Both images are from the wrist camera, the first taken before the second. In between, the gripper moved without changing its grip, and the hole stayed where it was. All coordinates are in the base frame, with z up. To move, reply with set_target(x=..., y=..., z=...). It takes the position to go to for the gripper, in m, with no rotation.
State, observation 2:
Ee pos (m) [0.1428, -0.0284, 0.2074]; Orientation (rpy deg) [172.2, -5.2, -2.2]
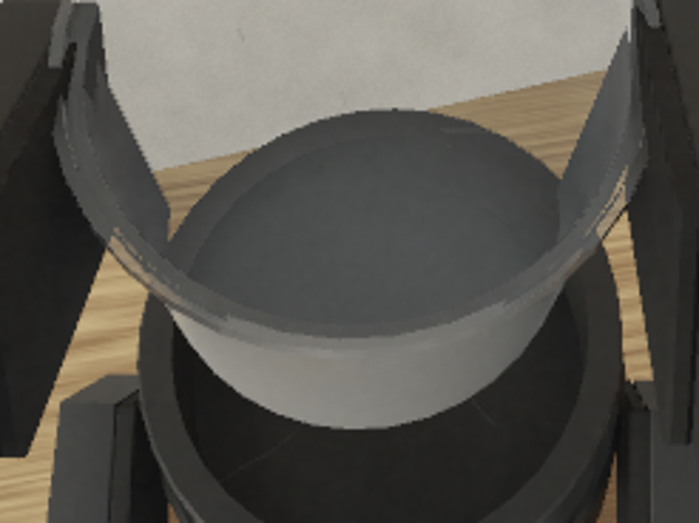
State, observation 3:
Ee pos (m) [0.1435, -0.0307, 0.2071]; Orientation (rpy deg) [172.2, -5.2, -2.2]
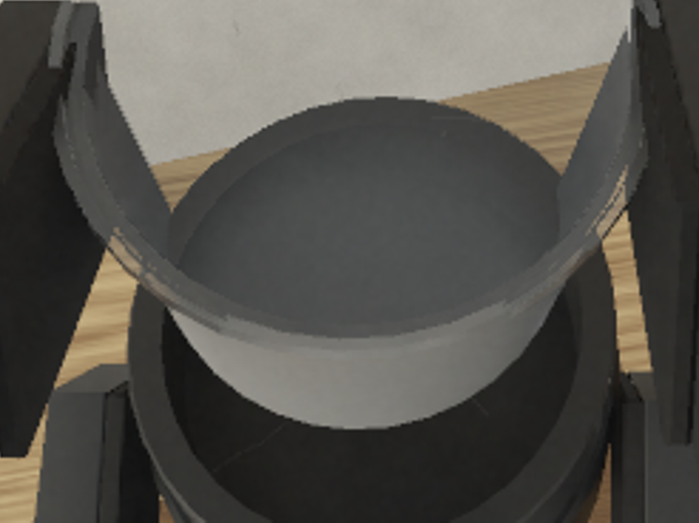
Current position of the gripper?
[0.1435, -0.0307, 0.2071]
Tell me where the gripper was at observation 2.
[0.1428, -0.0284, 0.2074]
